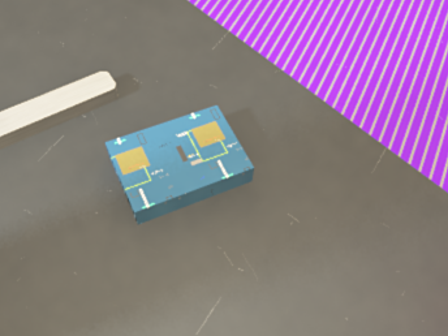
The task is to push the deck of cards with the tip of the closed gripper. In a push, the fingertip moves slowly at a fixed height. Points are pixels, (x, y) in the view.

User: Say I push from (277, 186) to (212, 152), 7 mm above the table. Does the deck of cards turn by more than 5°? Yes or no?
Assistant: Yes
